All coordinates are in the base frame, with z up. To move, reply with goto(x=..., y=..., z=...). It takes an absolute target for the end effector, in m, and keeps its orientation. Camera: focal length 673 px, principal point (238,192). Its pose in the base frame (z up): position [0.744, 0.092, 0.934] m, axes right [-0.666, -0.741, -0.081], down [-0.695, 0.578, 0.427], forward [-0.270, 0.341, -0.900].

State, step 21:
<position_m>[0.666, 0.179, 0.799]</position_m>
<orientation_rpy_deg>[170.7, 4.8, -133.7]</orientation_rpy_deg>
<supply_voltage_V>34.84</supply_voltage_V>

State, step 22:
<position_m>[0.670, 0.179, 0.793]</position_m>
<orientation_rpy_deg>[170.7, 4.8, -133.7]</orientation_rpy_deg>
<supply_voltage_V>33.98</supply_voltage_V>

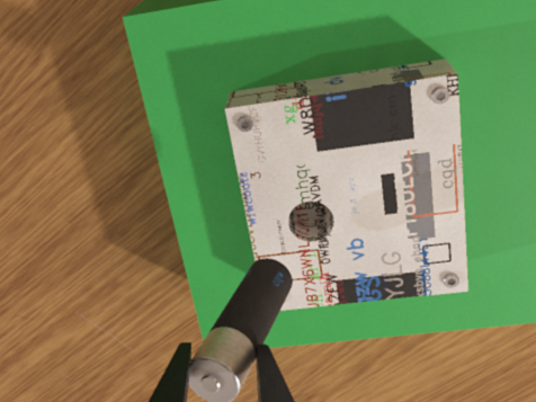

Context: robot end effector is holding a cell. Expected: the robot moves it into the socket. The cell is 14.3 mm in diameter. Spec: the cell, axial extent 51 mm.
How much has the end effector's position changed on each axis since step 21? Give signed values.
[0.004, 0.000, -0.006]
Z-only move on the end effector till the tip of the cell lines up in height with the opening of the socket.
goto(x=0.670, y=0.179, z=0.773)
